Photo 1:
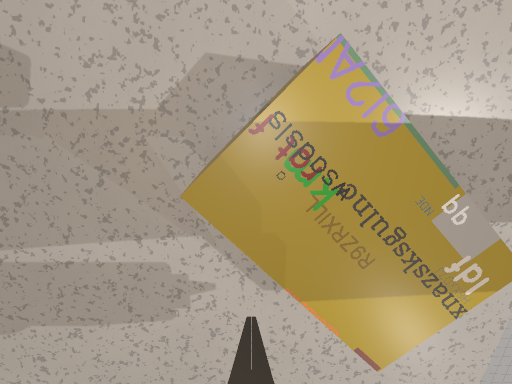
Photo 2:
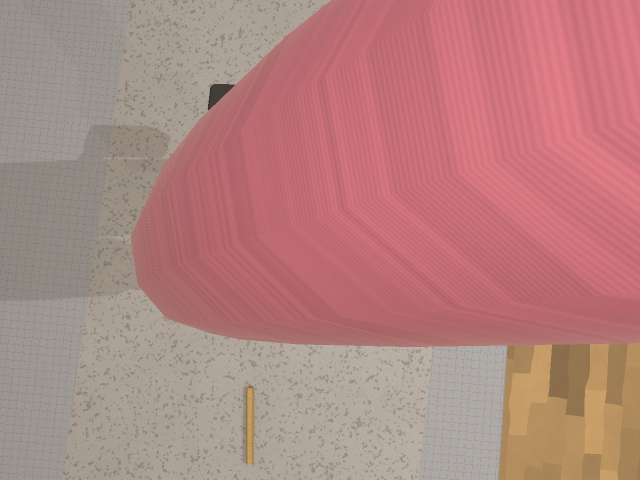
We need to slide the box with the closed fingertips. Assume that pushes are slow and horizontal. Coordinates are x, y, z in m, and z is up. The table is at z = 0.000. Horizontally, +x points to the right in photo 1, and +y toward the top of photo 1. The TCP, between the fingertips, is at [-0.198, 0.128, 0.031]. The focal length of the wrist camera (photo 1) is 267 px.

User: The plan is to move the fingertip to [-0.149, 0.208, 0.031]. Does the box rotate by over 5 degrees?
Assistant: No

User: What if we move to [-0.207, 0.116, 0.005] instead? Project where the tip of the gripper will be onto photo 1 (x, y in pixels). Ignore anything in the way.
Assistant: [238, 305]

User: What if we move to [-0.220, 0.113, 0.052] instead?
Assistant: [207, 376]
